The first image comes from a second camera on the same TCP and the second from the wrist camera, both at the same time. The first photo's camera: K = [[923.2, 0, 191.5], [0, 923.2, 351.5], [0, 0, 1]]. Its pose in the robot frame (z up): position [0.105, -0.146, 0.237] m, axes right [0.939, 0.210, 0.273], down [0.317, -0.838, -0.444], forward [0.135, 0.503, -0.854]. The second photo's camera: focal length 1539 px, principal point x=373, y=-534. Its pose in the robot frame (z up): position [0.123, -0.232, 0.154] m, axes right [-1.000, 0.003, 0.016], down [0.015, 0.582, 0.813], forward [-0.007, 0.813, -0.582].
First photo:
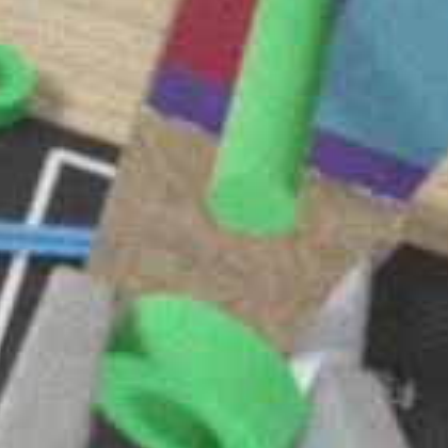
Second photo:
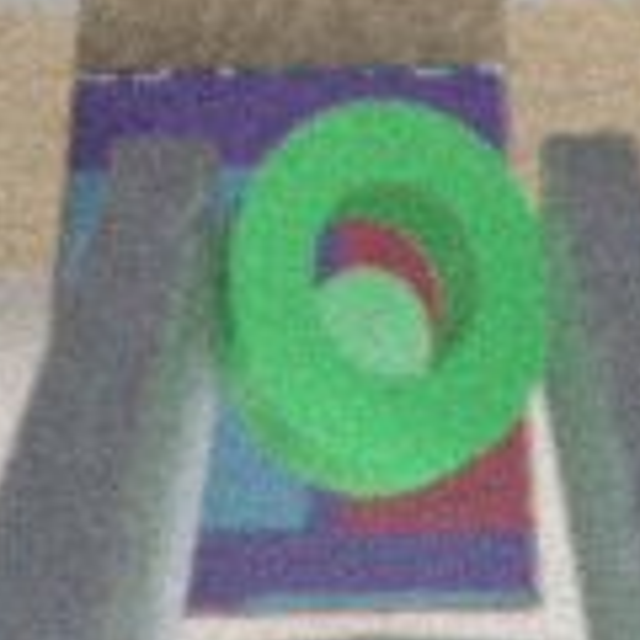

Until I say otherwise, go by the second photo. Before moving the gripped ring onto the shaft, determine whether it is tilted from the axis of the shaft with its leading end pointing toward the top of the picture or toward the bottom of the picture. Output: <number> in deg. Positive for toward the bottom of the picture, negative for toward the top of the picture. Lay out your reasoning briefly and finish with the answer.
Leading end at x=361, y=305
10 mm back along its center line: x=396, y=273
If it were straight, that would be at x=360, y=287
The difference has a component of 15.0 px toward the top of the picture
At about 14.28 px/mm, that's 15.0 / 14.28 = 1.1 mm
Its tail end leans asin(1.1 / 10) = 6° that way, so its leading end points toward the bottom of the picture
So: 6

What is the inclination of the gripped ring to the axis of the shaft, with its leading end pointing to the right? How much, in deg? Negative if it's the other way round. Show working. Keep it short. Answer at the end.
Leading end at x=361, y=305
10 mm back along its center line: x=396, y=273
If it were straight, that would be at x=360, y=287
The difference has a component of 36.2 px to the right
At about 12.74 px/mm, that's 36.2 / 12.74 = 2.8 mm
Its tail end leans asin(2.8 / 10) = 16° that way, so its leading end points to the left
So: -16
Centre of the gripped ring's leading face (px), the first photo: x=214, y=364
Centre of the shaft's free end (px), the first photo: x=251, y=204
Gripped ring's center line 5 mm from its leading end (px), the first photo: x=194, y=394
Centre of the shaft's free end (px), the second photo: x=363, y=341
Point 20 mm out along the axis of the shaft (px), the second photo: x=362, y=314
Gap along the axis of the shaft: 27.3 mm
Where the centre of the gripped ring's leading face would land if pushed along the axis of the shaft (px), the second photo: x=364, y=343
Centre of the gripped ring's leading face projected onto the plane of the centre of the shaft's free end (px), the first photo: x=251, y=203

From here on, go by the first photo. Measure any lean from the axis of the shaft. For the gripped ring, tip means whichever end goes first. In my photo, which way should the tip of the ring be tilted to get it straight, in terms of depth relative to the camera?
Away from the camera

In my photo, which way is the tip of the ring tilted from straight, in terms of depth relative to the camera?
Toward the camera
